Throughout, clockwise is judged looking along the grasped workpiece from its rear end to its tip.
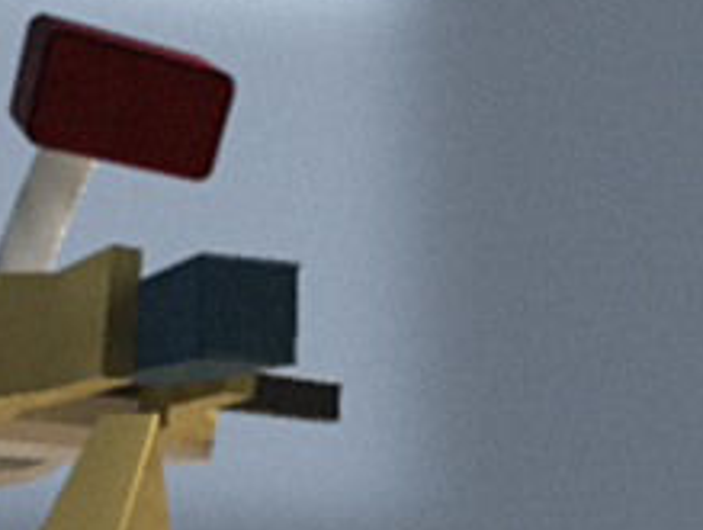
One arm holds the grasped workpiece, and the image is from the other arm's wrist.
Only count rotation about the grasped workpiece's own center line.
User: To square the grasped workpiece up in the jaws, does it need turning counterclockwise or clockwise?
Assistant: Counterclockwise
